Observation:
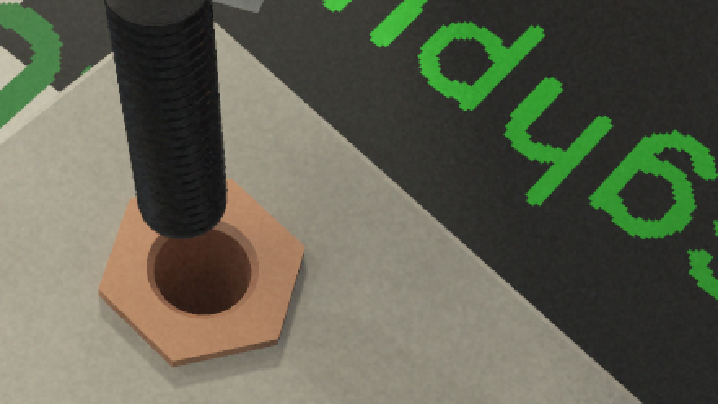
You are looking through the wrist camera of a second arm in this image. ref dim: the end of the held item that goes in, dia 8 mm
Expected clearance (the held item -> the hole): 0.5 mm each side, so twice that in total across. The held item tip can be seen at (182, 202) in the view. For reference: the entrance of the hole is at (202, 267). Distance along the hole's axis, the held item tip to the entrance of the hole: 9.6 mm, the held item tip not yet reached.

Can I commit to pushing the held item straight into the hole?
Not yet. Tilt the held item's rear end 6 degrees right and 3 degrees towards the camera, pivoting on its tip. Shift the held item 2.3 mm right and 1.3 mm towards the camera. Then guide it straight in.

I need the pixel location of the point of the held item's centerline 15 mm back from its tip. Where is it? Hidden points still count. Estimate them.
(170, 100)

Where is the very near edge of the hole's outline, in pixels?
(199, 311)

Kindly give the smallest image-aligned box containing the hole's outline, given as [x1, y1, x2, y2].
[153, 224, 251, 311]

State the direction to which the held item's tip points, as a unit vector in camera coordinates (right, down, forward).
[0.05, 0.44, 0.90]

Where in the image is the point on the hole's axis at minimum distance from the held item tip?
(207, 217)

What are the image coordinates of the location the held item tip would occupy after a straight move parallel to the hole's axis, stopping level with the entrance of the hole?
(179, 253)

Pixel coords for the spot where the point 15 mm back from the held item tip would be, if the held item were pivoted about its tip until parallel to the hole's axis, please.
(189, 109)

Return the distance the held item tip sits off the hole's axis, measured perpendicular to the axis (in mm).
2.6
